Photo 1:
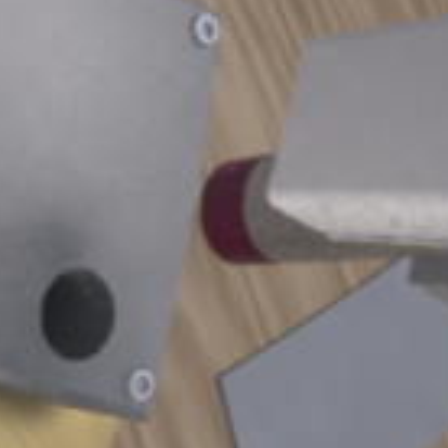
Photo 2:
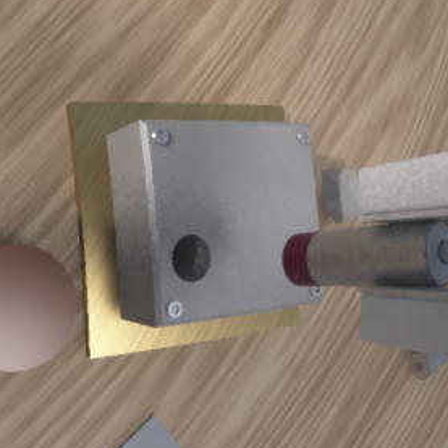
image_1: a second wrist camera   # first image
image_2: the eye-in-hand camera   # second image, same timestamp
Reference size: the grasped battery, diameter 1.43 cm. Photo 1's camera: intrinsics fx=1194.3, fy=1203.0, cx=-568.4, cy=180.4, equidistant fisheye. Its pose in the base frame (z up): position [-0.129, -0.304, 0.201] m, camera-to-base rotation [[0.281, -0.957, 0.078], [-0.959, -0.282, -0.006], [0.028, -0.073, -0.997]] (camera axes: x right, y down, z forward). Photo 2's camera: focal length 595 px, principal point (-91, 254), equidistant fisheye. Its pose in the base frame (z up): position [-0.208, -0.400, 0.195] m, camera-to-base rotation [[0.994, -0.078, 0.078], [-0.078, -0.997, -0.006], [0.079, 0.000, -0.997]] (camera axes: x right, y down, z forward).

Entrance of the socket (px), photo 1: (78, 314)
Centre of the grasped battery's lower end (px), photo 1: (237, 212)
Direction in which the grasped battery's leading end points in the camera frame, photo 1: [0.01, 0.08, 1.00]
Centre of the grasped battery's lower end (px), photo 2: (299, 259)
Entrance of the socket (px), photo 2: (191, 258)
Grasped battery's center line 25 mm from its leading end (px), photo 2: (363, 256)
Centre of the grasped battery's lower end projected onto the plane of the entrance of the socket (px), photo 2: (230, 258)
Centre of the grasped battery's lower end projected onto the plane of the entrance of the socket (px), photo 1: (105, 223)
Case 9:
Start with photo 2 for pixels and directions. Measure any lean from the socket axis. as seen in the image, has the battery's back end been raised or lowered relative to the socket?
it's been raised.
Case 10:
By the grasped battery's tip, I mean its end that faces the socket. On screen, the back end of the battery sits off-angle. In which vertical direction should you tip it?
Down
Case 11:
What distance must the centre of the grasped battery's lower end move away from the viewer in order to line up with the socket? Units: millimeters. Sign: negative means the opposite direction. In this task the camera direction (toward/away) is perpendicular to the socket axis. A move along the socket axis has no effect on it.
-15.4
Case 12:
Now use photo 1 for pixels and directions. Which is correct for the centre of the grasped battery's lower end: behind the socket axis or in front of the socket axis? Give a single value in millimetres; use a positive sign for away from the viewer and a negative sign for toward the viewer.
5.5
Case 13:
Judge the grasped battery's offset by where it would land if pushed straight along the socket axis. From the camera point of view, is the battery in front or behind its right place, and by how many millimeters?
Behind, 5.5 mm
